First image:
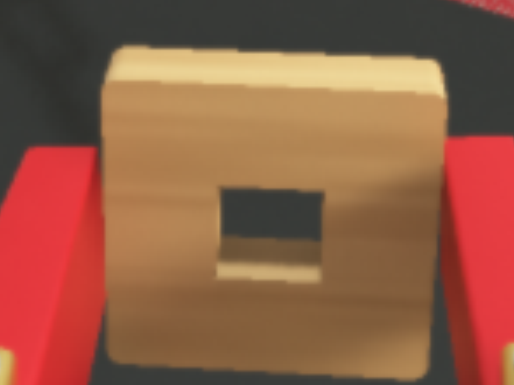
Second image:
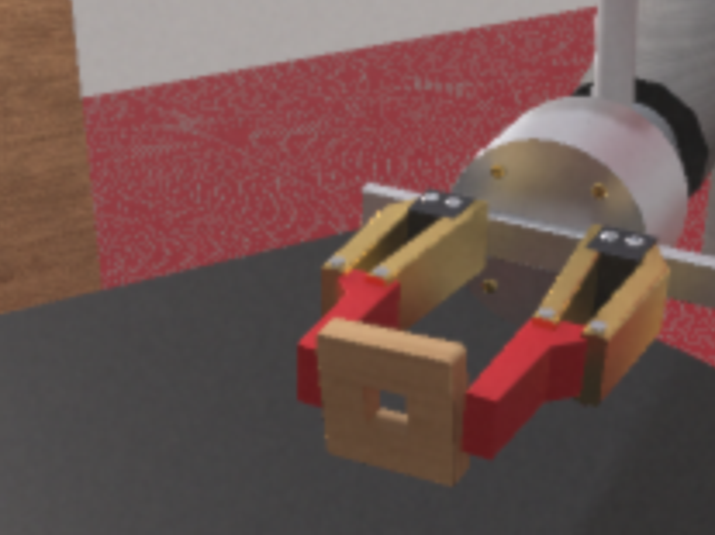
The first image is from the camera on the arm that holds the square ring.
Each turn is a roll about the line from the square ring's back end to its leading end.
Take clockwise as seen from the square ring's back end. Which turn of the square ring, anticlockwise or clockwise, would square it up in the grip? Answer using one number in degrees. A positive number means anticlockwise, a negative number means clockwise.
4
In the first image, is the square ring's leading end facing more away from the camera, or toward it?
away
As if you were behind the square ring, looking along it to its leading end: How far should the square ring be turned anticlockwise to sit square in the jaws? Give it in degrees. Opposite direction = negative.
4
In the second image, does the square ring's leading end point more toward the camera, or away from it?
toward
